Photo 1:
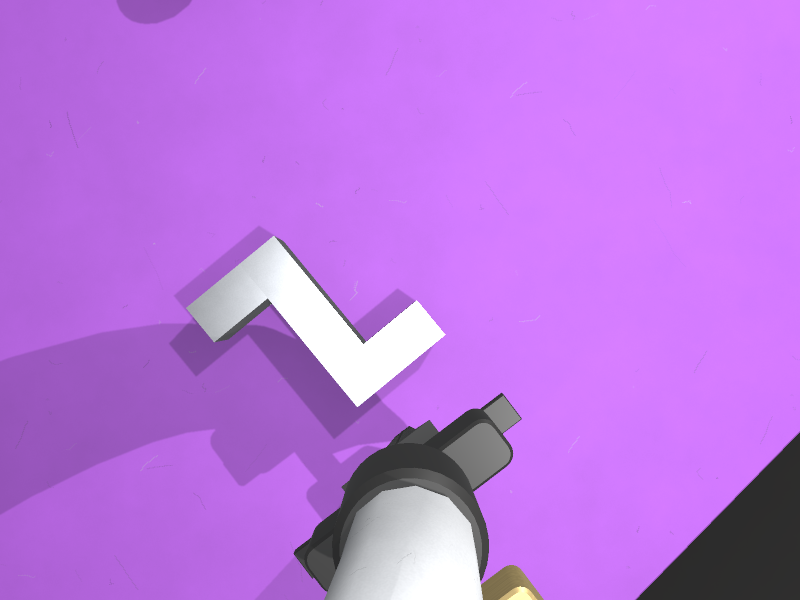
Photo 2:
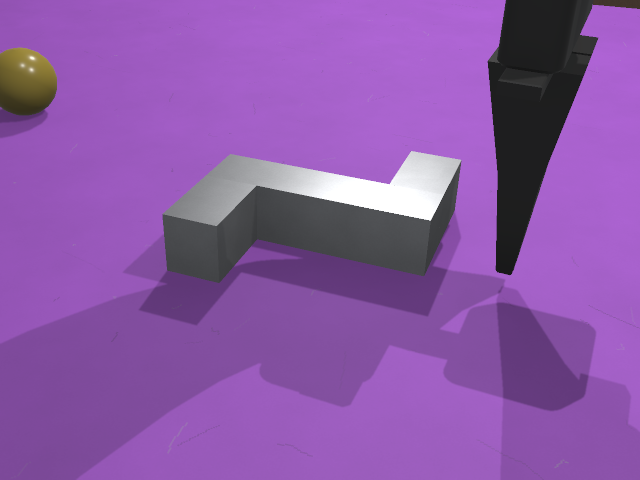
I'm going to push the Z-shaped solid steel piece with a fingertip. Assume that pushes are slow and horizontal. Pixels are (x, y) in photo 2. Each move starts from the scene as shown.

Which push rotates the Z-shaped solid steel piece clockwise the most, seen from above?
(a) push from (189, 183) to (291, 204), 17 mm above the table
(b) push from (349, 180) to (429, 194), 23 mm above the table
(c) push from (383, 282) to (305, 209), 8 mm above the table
(b)

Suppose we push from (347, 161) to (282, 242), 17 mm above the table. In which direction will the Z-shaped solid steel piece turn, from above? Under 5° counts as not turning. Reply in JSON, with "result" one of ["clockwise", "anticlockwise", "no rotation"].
{"result": "anticlockwise"}

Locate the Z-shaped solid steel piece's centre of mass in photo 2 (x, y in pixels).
(322, 212)
